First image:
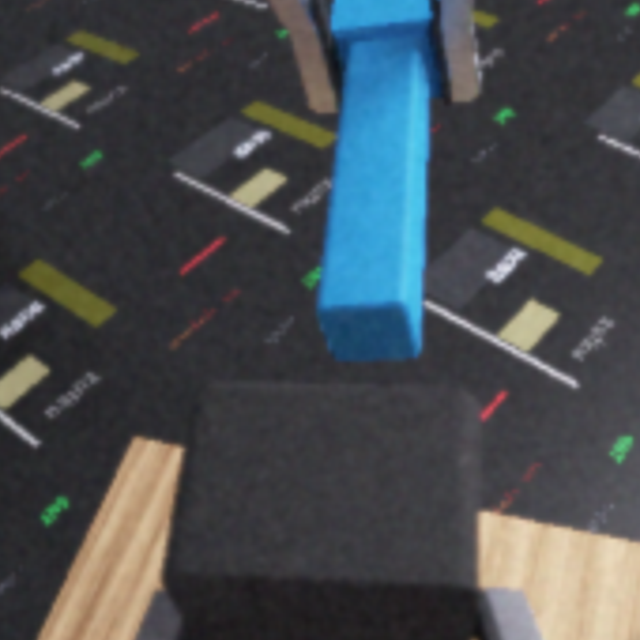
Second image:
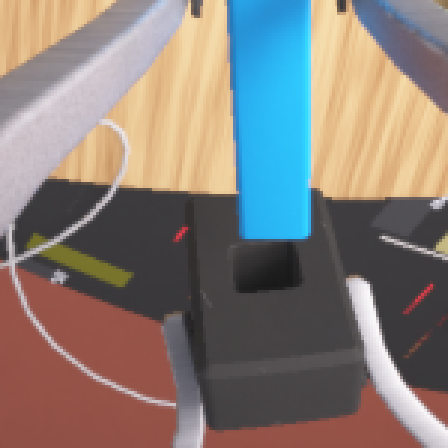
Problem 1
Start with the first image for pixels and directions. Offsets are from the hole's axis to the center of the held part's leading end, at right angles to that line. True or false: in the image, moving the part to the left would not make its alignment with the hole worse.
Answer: True

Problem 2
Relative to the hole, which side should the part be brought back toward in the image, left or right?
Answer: Left

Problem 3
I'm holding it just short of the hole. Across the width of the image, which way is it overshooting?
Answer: To the right.

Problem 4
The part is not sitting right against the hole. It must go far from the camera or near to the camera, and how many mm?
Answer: Far from the camera, by 6 mm.

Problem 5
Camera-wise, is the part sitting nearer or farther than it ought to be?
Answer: nearer
